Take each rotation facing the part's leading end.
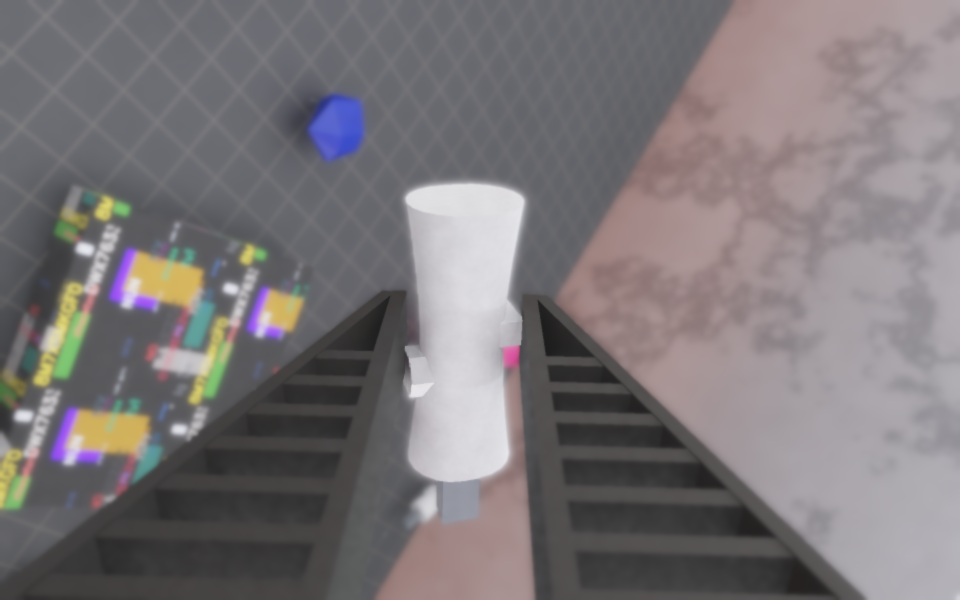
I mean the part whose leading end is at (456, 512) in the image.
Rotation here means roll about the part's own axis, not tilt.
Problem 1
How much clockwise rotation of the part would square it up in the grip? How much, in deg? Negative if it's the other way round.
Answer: -19
